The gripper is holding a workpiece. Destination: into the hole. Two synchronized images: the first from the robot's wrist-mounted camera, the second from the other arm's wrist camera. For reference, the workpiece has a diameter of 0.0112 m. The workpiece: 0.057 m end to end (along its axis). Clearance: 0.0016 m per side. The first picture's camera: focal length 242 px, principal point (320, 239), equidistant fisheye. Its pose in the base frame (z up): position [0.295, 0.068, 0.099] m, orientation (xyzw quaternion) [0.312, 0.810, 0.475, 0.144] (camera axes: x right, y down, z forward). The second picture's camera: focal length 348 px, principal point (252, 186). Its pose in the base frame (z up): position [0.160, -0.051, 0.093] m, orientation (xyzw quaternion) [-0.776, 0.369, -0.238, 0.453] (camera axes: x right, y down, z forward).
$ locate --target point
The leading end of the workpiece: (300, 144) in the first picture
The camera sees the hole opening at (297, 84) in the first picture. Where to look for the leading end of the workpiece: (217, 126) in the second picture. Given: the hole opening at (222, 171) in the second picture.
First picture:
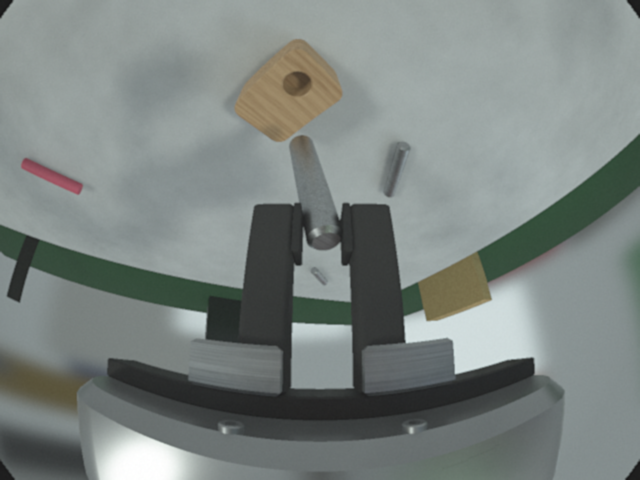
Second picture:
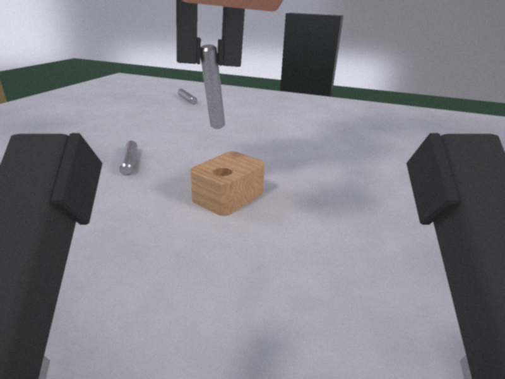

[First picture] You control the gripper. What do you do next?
Swing the workpiece's back end 7 degrees left and 8 degrees to the far side, pivoting on its leading end. Shift the workpiece 2 mm left and 18 mm to the near side. Then slide it straight in.
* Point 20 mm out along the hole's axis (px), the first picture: (296, 101)
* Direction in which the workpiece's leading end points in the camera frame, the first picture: [-0.18, -0.77, 0.61]
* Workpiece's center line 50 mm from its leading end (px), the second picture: (209, 57)
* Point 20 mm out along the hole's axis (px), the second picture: (222, 145)
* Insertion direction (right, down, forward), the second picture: [-0.04, 0.88, 0.48]
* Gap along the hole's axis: 28 mm
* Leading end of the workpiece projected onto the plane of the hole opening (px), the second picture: (218, 161)
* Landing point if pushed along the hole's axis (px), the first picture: (300, 114)
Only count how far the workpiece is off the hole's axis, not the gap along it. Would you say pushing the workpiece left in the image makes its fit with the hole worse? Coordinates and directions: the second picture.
Yes
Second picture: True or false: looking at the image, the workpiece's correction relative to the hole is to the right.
True
